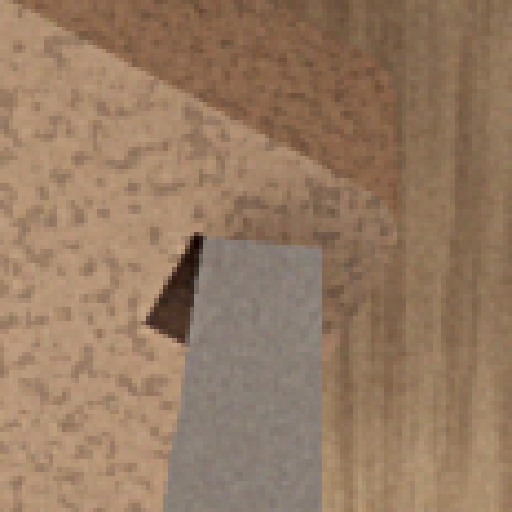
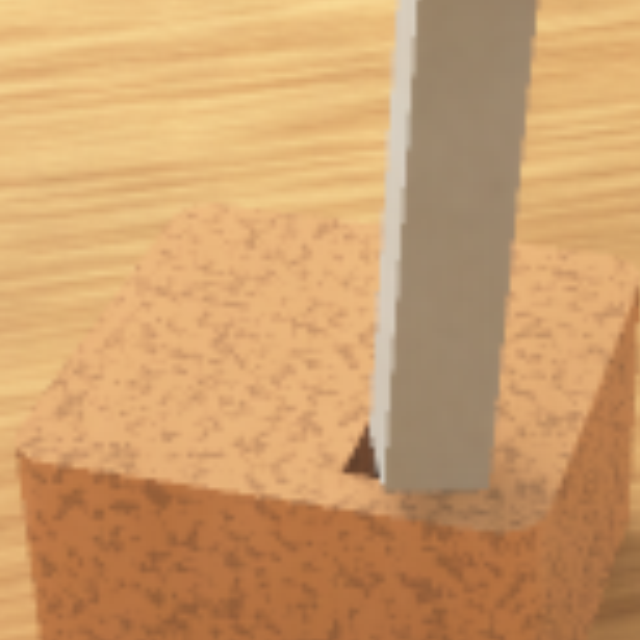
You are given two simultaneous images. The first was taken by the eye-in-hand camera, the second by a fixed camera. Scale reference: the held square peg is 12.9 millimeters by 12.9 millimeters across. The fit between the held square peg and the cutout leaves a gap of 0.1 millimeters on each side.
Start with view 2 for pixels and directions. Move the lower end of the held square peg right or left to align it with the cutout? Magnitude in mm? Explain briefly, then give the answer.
Tip at (428, 464), cutout at (407, 451)
Gap along the axis ≈ 0.7 mm
Pushed straight in, it lands at (428, 468)
Its miss has a component of 20.5 px right
Scale that way ≈ 8.12 px/mm
Offset = 20.5 / 8.12 = 2.5 mm
So: 2.5 mm left
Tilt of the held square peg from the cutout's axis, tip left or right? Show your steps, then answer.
Tip at (428, 464)
50 mm back along its center line: (458, 93)
If it were straight, that would be at (424, 92)
The difference has a component of 33.9 px right
At about 9.05 px/mm, that's 33.9 / 9.05 = 3.7 mm
Its rear end leans asin(3.7 / 50) = 4° that way, so its tip points left
So: left
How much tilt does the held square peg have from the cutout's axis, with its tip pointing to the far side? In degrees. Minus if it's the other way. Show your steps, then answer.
Tip at (428, 464)
50 mm back along its center line: (458, 93)
If it were straight, that would be at (424, 92)
The difference has a component of 0.9 px to the near side
At about 4.08 px/mm, that's 0.9 / 4.08 = 0.2 mm
Its rear end leans asin(0.2 / 50) = 0° that way
So: 0
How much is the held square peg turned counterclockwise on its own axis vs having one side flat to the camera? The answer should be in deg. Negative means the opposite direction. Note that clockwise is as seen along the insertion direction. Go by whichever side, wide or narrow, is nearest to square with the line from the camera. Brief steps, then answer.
Across its tip, its midline runs from (381, 465) to (474, 463)
Square to the camera, that would run from (381, 460) to (474, 468)
So it's rolled about 11° counterclockwise
So: 11
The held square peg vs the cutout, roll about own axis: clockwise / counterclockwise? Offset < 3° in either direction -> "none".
counterclockwise
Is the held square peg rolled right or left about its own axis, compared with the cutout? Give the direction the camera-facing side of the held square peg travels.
right
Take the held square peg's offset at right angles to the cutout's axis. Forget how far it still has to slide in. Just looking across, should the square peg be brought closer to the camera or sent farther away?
farther away
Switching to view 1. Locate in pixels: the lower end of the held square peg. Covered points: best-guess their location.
(257, 295)
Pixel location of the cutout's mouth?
(220, 305)
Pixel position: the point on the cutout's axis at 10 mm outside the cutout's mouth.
(213, 348)
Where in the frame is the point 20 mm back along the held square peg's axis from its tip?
(251, 373)
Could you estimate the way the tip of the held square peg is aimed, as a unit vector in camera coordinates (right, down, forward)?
[0.09, -0.52, 0.85]
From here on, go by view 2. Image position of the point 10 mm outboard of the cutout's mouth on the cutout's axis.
(406, 383)
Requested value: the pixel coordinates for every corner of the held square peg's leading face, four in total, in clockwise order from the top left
(375, 438), (466, 436), (481, 490), (387, 493)
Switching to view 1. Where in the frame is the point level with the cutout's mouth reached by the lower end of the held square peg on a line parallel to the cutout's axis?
(257, 292)
